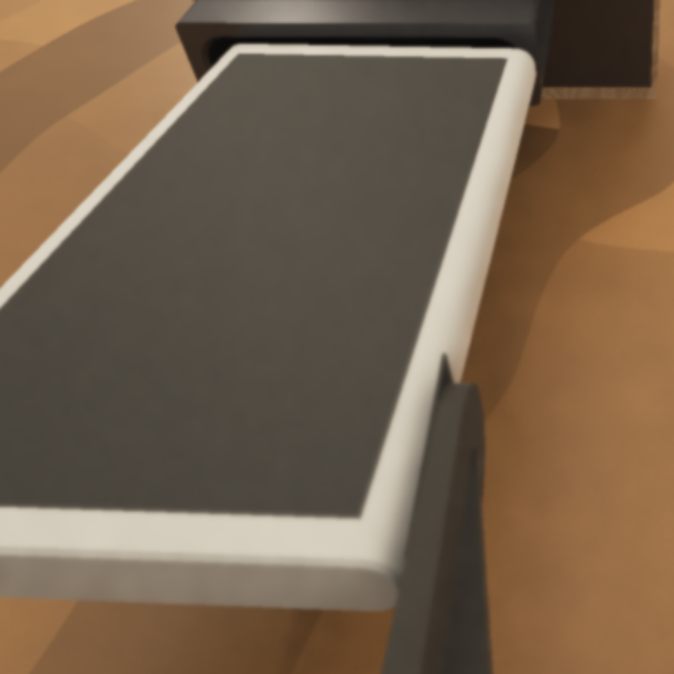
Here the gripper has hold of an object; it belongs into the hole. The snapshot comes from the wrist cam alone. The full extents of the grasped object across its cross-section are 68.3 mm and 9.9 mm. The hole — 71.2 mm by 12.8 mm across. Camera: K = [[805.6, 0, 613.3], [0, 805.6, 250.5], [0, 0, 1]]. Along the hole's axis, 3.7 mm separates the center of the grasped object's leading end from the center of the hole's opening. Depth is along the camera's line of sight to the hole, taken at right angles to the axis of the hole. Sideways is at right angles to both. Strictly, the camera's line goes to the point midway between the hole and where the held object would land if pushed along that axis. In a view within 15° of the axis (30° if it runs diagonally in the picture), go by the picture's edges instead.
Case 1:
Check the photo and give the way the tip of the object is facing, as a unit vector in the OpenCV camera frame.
[0.04, -0.62, 0.78]

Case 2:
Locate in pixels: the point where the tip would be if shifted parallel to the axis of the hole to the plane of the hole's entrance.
(386, 57)

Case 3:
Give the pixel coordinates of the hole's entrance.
(363, 65)

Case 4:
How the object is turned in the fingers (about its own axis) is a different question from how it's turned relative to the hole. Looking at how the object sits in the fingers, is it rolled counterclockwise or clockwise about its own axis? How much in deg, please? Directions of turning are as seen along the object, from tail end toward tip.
0°

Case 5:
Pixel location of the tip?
(382, 66)

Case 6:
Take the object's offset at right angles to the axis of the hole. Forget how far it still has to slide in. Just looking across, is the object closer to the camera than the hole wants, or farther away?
closer

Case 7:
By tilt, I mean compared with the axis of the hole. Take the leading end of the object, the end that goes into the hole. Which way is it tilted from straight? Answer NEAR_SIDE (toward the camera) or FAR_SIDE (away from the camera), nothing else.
FAR_SIDE

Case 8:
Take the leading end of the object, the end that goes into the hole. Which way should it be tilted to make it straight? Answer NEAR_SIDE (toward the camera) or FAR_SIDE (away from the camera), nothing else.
NEAR_SIDE

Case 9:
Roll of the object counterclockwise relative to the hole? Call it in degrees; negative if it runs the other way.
0

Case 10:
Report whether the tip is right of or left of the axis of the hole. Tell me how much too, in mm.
Right, 4 mm

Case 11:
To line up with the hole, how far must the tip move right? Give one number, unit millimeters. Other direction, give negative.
-4

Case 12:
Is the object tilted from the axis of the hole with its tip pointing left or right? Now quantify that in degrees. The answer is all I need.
Right, 4°

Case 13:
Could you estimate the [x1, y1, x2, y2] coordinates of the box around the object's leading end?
[232, 45, 532, 86]

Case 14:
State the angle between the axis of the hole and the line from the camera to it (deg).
35°

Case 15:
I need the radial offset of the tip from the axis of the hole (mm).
6 mm
